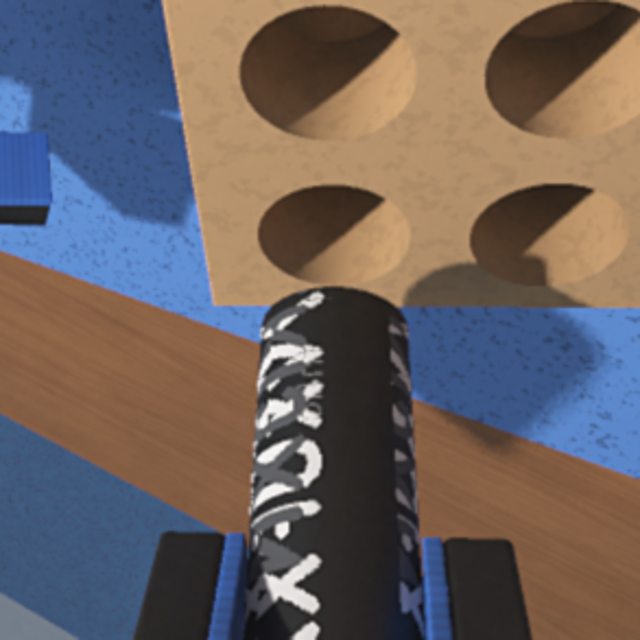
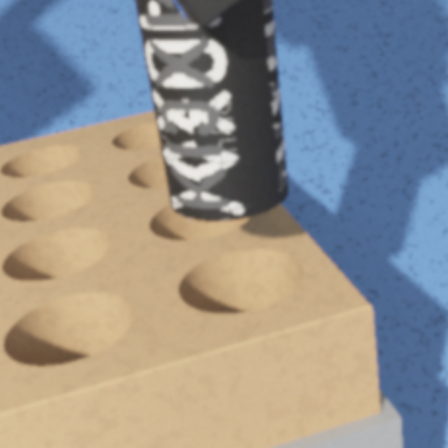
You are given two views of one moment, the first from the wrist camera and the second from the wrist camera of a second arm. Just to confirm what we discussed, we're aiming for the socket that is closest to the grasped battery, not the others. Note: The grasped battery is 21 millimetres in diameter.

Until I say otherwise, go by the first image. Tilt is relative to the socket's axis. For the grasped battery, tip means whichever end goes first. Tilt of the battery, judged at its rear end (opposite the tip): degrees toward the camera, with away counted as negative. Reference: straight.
-3°
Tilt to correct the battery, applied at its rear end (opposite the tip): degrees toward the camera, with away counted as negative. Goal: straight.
3°
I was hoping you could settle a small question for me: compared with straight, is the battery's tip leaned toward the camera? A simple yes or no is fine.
Yes
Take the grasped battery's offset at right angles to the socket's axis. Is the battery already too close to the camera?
No
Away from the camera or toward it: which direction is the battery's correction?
Toward the camera.
